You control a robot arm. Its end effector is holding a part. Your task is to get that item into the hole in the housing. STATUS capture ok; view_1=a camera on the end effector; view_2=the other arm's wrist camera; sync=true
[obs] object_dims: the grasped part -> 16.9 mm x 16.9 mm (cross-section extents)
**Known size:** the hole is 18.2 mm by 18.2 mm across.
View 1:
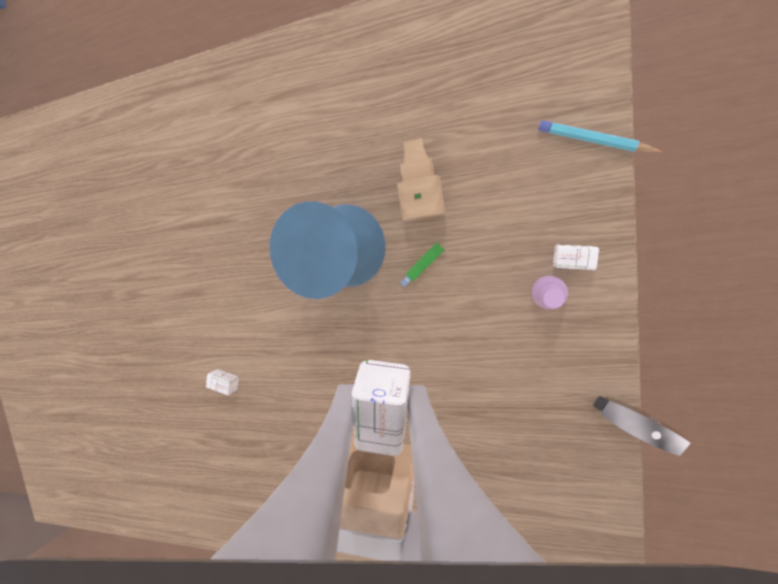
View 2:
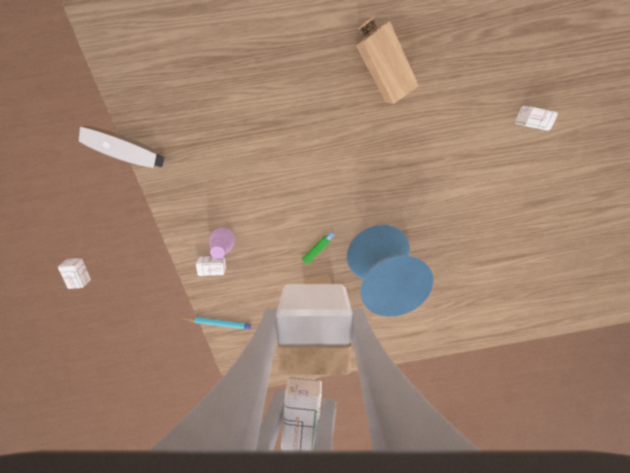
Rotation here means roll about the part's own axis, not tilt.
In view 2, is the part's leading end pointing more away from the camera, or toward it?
toward

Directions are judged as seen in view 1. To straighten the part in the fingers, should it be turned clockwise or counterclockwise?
counterclockwise

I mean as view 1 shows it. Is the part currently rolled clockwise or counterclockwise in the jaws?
clockwise

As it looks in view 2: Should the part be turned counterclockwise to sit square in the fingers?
no

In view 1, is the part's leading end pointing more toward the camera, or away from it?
away
